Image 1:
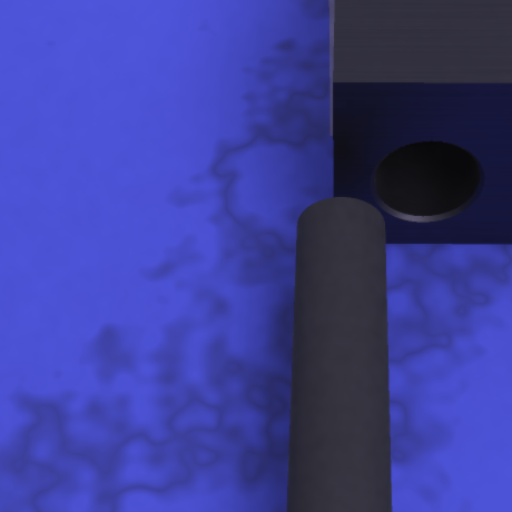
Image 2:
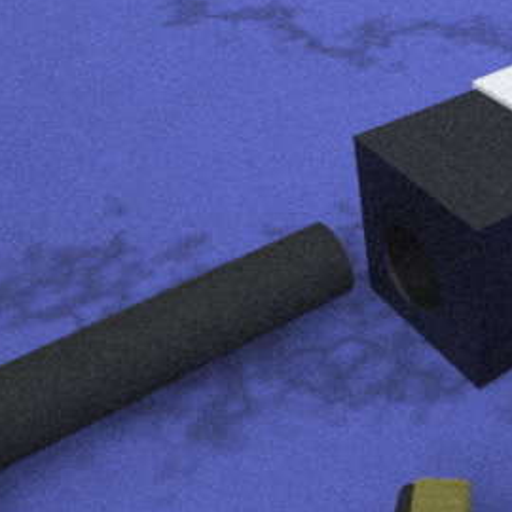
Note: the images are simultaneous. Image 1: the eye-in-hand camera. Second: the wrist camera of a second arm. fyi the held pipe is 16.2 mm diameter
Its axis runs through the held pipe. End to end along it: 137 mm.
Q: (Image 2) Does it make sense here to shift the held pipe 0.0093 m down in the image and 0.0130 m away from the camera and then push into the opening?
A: Not yet. That move goes the wrong way. Move the held pipe 0.0093 m down in the image and 0.0130 m toward the camera. Then slide it straight in.
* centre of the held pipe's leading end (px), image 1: (341, 227)
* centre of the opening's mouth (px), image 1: (426, 183)
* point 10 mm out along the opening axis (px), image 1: (428, 225)
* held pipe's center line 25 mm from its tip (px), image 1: (340, 341)
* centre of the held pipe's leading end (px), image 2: (332, 256)
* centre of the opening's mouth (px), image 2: (410, 269)
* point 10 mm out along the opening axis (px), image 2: (368, 290)
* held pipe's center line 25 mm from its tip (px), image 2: (221, 310)
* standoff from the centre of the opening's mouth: 0.0087 m
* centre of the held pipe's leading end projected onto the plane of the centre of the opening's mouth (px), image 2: (368, 240)
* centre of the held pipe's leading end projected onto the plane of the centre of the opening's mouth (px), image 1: (341, 191)
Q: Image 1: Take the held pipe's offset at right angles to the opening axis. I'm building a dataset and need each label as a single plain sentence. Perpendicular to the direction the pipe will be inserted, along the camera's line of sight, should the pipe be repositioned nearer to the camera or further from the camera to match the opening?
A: It should be repositioned nearer to the camera.
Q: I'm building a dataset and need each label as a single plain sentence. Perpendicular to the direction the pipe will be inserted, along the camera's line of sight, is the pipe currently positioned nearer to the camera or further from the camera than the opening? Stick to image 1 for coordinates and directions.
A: It is positioned further from the camera.
